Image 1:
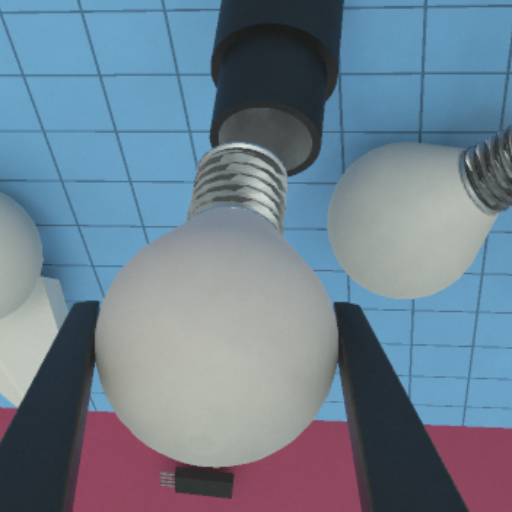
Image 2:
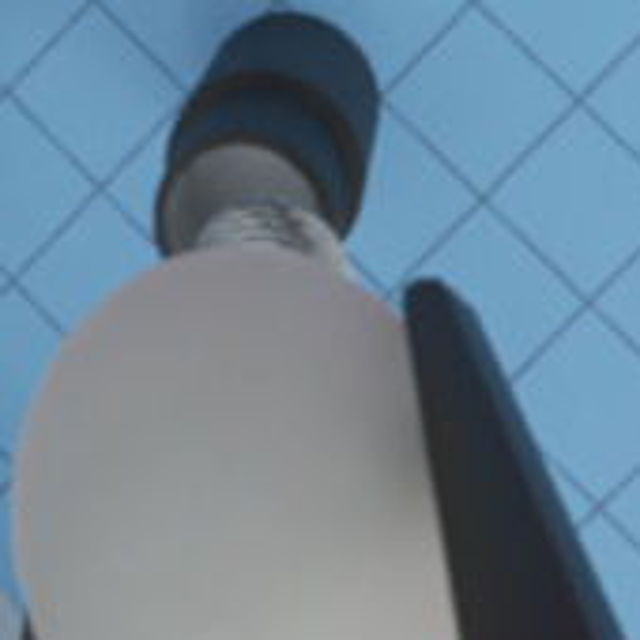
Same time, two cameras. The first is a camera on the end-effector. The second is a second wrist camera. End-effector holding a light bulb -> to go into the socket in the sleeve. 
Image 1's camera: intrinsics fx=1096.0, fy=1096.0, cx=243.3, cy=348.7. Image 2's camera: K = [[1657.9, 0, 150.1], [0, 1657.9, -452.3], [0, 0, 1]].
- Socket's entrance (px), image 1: (265, 141)
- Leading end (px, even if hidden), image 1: (242, 175)
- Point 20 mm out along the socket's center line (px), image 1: (254, 225)
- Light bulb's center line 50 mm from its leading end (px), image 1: (208, 401)
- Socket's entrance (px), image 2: (243, 225)
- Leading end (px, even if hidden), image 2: (270, 272)
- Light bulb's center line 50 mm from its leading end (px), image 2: (235, 588)
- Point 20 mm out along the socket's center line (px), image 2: (215, 296)
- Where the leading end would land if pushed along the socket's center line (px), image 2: (282, 232)
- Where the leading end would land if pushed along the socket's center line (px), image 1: (249, 127)
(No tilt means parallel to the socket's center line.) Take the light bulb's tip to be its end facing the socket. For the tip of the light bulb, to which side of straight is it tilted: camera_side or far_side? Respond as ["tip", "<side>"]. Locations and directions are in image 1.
["tip", "far_side"]
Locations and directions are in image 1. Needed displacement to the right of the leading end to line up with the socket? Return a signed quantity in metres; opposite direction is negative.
0.003
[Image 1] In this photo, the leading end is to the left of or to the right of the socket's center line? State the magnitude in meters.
Left, 0.003 m
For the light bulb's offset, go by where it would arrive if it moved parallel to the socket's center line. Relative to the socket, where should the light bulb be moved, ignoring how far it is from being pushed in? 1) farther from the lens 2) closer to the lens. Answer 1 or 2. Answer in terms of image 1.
1
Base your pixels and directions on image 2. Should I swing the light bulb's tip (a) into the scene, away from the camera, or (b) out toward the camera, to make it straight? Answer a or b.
a
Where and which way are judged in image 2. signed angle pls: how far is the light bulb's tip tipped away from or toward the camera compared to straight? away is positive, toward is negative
-3°
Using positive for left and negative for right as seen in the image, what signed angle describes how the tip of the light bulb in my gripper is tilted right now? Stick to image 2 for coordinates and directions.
5°
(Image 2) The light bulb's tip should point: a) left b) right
b
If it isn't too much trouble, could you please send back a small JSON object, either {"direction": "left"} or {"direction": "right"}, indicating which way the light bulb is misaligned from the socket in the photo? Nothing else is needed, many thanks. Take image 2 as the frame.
{"direction": "right"}
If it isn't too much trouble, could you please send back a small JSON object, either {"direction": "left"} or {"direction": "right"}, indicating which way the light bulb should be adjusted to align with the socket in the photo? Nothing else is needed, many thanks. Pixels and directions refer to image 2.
{"direction": "left"}
